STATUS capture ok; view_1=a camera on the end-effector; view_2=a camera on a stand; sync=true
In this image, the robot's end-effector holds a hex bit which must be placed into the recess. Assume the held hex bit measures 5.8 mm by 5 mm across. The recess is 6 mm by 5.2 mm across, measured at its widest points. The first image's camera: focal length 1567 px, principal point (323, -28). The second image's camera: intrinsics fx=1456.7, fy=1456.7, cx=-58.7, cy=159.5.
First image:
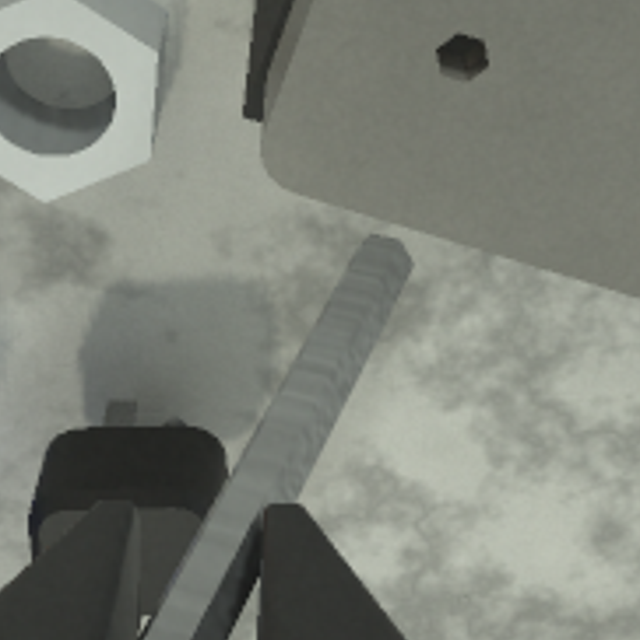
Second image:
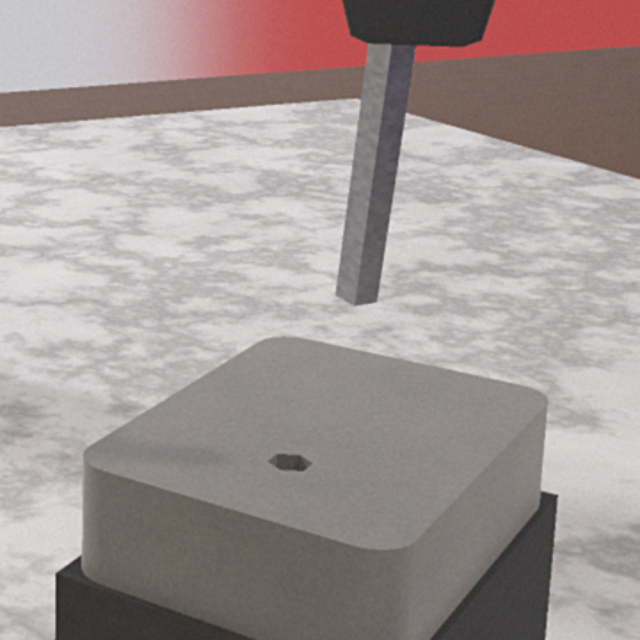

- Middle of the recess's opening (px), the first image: (462, 57)
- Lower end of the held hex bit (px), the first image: (385, 256)
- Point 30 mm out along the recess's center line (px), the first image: (490, 195)
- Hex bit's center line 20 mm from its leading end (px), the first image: (312, 395)
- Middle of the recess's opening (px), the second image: (290, 462)
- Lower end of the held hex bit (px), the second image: (357, 294)
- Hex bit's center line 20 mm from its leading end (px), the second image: (376, 157)
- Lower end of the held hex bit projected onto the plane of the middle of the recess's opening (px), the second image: (346, 499)
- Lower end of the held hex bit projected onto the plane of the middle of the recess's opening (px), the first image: (376, 123)
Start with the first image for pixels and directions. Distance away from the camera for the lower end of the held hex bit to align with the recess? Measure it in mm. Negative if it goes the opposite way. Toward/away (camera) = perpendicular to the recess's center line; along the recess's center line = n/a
-7
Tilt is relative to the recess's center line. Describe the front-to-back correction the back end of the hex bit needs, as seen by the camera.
Leaning toward the camera
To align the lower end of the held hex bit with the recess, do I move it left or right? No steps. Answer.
Right
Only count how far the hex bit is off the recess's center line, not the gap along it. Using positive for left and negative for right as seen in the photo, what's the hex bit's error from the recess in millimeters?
+10 mm
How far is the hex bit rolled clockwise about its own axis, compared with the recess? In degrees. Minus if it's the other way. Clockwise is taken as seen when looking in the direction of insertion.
-17.7
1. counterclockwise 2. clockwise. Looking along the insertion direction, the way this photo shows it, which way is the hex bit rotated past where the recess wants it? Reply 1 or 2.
1
